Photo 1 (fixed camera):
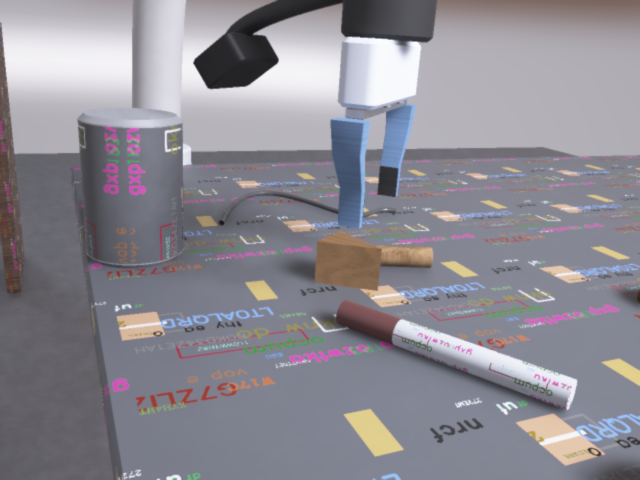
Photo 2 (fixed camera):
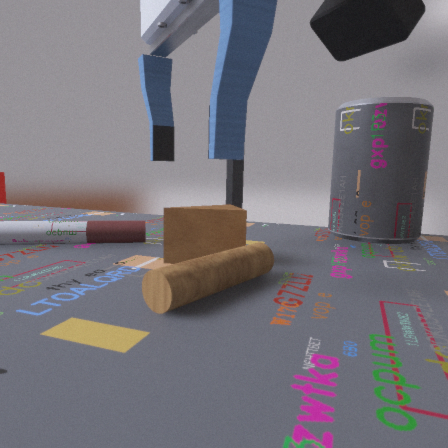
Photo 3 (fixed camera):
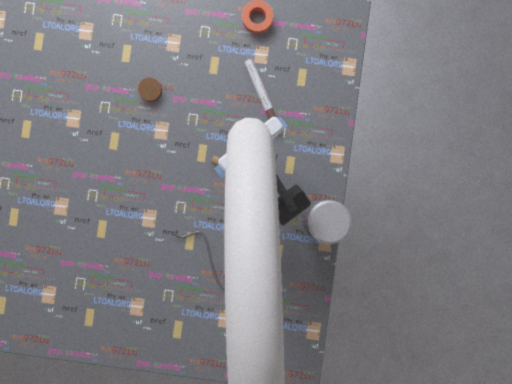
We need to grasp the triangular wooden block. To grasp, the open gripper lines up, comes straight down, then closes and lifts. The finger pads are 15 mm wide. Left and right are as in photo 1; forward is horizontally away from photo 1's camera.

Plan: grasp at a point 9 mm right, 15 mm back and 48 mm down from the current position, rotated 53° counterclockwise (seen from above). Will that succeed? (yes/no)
no
